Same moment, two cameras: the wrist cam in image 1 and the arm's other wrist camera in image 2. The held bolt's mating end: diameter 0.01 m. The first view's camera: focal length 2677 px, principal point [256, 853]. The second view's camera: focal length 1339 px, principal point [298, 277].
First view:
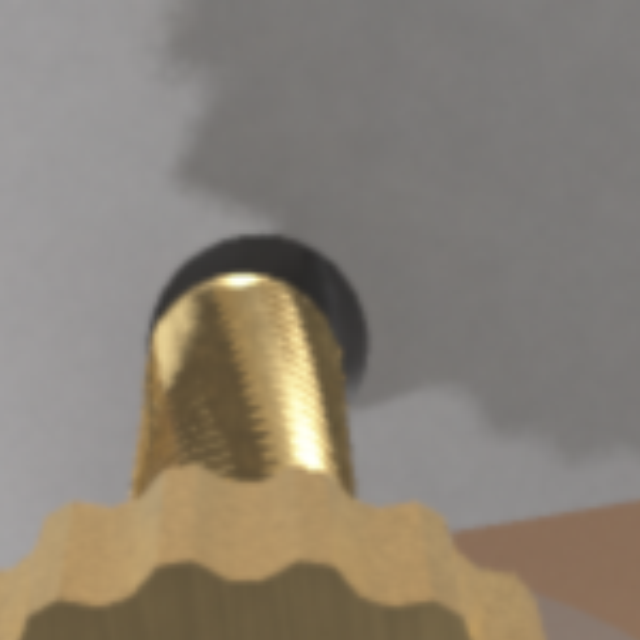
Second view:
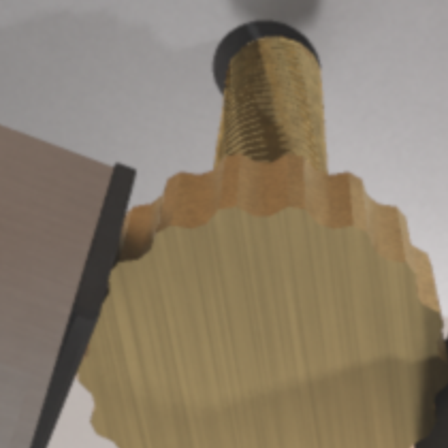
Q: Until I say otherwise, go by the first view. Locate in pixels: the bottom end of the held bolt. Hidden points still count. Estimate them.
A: [243, 368]

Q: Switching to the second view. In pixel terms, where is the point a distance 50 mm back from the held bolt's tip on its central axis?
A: [265, 325]

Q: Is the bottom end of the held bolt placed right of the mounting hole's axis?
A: Yes

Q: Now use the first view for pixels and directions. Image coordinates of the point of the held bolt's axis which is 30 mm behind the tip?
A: [244, 596]

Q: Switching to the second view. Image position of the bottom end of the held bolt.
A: [273, 81]

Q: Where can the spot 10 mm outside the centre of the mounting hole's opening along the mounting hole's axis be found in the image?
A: [257, 117]

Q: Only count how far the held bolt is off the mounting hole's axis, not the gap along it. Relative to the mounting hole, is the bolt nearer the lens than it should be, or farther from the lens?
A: Nearer

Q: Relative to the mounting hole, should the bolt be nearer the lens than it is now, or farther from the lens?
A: Farther

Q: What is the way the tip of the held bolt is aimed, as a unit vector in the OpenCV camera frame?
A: [-0.01, -0.46, 0.89]

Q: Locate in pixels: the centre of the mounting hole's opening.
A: [266, 70]

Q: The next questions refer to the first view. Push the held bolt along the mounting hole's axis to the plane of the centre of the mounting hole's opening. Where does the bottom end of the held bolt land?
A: [238, 358]

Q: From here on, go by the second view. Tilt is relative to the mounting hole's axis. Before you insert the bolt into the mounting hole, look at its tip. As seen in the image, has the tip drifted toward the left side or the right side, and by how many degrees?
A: The left side, 3 degrees

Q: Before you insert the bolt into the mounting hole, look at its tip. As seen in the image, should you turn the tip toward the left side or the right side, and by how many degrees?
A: The right side, 3 degrees

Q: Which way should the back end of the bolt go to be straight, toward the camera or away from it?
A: Away from the camera, by 9°.

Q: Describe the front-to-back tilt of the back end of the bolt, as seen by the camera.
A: Leaning toward the camera

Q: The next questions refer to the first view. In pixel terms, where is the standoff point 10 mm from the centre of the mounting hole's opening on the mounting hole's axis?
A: [275, 378]

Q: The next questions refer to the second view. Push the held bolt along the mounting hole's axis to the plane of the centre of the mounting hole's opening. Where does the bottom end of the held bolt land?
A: [276, 65]

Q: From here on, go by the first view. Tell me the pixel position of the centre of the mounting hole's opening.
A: [258, 347]

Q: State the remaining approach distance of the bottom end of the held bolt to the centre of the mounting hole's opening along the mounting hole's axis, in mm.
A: 3.5 mm
